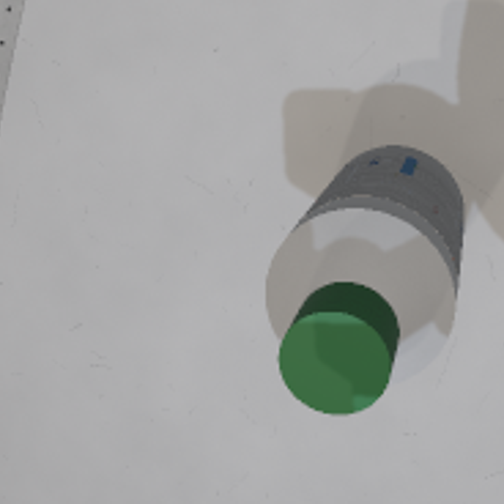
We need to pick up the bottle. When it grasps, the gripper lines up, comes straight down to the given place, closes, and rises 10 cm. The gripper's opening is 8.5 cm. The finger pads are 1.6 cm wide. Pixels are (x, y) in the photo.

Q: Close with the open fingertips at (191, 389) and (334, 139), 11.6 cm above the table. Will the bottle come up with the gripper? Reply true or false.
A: false
